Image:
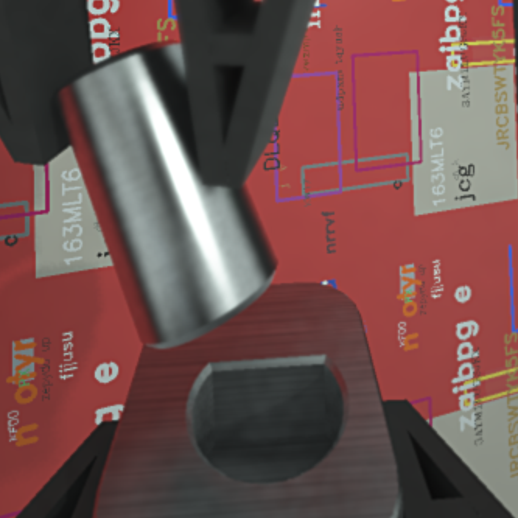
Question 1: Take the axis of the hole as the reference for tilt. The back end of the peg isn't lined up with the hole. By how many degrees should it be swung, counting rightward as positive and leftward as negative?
+20°
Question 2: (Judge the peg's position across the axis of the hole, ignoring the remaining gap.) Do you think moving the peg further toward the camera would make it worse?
No
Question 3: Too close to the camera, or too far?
Too far.
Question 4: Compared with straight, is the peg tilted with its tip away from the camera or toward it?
It's tilted with its tip toward the camera.
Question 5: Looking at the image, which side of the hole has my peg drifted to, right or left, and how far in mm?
Left, 5.9 mm
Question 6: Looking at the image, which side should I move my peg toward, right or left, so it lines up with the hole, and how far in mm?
Right, 5.9 mm
